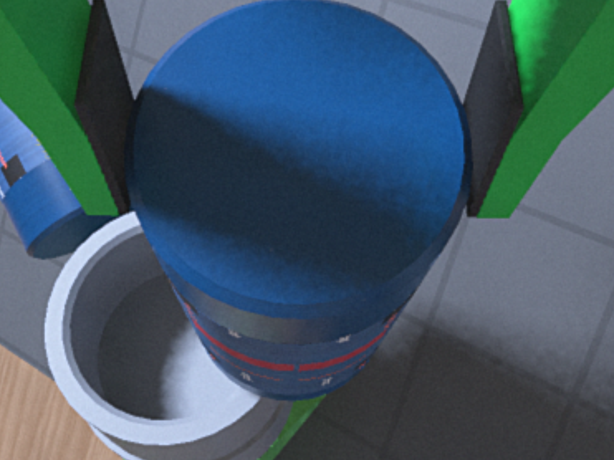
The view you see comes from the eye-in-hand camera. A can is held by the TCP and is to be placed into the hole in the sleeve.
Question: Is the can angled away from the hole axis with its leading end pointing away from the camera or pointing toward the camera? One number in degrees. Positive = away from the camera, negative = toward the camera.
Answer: 6
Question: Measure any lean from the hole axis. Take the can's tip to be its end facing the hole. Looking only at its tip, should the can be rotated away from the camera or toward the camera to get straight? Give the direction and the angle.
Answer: Toward the camera, 6°
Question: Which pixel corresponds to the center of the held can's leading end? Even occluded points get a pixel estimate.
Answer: [290, 302]
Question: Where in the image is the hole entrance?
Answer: [168, 316]
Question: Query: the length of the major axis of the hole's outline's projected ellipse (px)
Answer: 205 px
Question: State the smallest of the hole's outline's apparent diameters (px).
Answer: 189 px
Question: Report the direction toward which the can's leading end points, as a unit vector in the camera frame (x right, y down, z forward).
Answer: [-0.01, 0.38, 0.92]
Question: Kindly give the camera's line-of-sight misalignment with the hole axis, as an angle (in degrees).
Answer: 19°
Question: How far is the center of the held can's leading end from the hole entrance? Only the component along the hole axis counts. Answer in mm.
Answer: 3.0 mm
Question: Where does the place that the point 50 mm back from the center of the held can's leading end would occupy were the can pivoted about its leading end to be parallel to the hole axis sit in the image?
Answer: [290, 243]
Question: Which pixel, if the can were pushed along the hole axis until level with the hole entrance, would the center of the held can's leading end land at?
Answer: [290, 305]
